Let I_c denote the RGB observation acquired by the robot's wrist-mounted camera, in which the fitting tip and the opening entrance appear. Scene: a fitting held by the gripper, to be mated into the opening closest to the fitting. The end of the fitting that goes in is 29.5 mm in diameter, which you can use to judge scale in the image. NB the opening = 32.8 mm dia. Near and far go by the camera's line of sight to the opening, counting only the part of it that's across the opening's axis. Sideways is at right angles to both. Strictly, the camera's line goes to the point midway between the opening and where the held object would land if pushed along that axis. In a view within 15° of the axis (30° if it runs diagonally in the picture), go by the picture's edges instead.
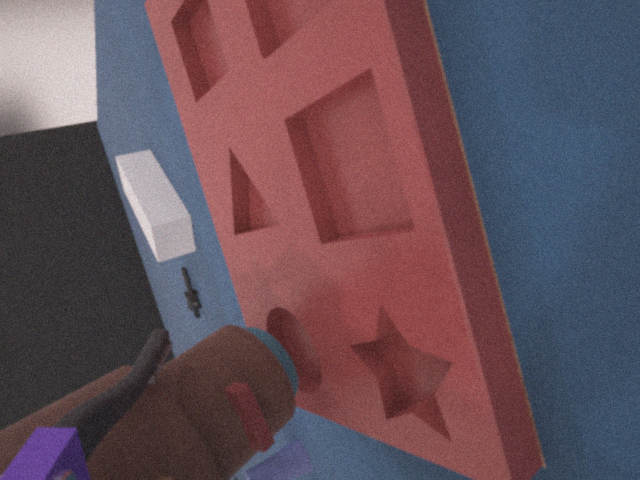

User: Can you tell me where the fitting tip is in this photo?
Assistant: [267, 362]

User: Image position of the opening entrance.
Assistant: [292, 350]

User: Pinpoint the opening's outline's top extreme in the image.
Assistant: [271, 309]

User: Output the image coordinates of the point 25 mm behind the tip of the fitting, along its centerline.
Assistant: [210, 409]

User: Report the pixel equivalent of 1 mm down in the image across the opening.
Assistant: 2.9

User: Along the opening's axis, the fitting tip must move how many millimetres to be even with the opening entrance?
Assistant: 9.5 mm

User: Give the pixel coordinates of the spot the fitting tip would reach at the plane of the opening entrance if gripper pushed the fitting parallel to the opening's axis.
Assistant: [290, 350]

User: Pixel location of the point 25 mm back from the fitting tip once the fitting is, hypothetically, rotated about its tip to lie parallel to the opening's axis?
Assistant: [200, 397]

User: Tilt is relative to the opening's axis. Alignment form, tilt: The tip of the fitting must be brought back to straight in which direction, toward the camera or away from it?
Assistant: The tip must be brought back 7° toward the camera.

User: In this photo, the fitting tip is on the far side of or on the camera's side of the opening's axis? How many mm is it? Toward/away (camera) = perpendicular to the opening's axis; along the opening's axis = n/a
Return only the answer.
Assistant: far side, 1.3 mm

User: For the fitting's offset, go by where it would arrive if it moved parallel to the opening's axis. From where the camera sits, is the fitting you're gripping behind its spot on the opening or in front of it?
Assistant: Behind

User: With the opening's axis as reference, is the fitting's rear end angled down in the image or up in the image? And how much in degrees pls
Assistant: down, 10 degrees

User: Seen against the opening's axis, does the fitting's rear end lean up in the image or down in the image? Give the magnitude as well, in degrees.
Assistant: down, 10 degrees
